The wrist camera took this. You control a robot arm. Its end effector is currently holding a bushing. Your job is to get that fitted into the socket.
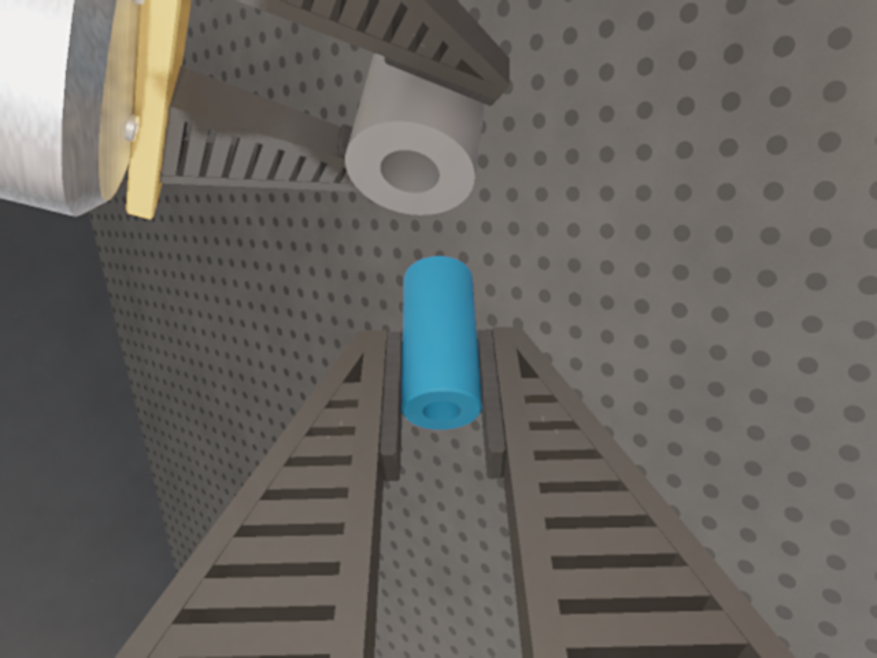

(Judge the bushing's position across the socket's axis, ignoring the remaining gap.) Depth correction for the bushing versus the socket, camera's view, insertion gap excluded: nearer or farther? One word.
farther
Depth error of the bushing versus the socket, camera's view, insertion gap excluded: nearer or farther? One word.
nearer
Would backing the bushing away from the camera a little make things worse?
No
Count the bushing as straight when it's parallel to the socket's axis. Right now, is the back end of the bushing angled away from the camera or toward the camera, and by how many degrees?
Toward the camera, 10.0 degrees
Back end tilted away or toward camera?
toward
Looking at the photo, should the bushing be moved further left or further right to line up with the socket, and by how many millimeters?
Further left, 8.7 mm
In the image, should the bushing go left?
Yes
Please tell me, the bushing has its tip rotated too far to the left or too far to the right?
Too far to the left.
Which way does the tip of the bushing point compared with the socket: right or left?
Left
